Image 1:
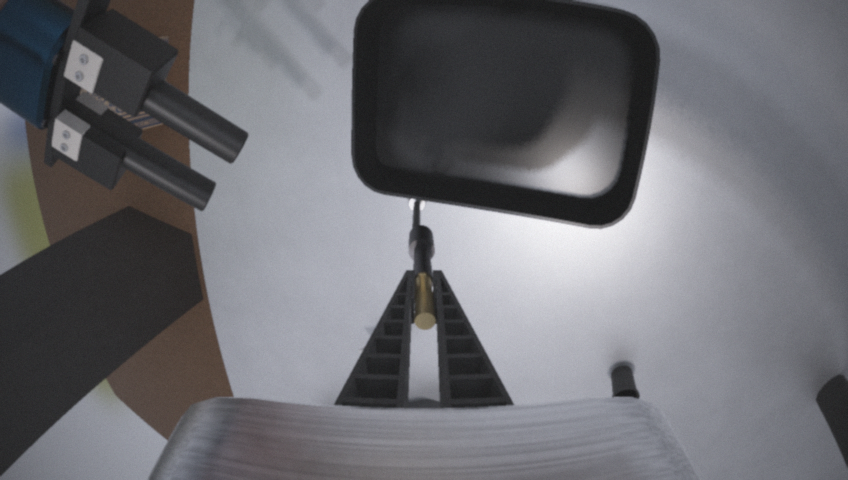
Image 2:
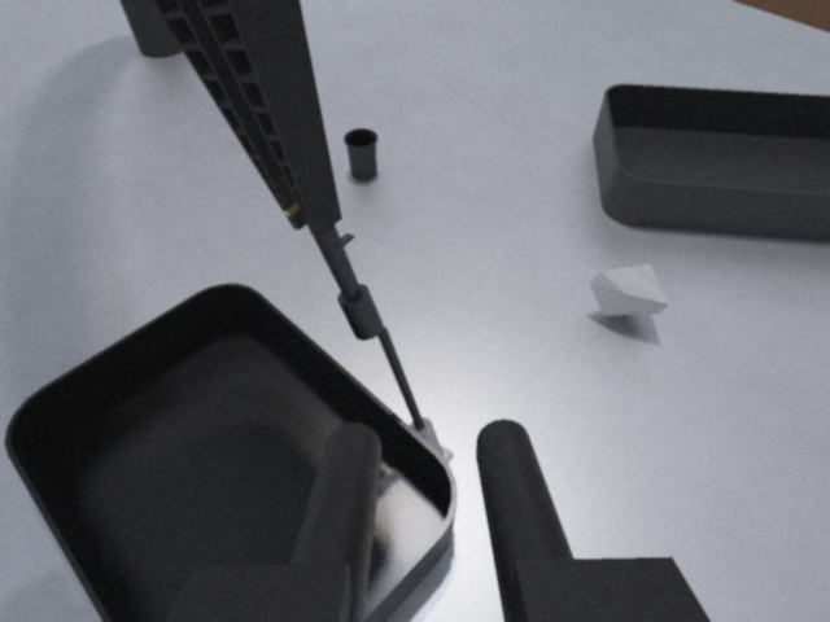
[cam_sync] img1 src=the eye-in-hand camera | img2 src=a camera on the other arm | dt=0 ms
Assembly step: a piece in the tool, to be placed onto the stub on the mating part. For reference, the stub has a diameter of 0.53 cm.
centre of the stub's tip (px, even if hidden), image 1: (415, 240)
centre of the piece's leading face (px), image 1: (420, 236)
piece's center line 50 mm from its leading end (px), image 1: (423, 279)
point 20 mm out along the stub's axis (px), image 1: (415, 256)
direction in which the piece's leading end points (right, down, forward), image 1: [-0.03, -0.38, 0.92]
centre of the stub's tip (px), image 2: (381, 330)
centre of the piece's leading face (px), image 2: (369, 329)
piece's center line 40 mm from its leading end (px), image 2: (334, 254)
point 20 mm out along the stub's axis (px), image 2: (367, 295)
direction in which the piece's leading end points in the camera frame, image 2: [0.27, 0.74, 0.62]
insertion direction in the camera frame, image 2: [0.25, 0.74, 0.62]
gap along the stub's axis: 2.7 mm
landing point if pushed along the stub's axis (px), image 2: (371, 334)
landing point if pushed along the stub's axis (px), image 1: (420, 234)
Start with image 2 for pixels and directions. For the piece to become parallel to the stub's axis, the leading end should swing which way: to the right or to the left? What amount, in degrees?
left, 1.2 degrees
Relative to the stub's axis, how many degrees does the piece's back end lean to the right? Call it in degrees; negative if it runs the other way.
-1.2
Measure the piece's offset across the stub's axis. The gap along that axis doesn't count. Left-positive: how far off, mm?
4.8 mm
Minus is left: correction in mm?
4.8 mm
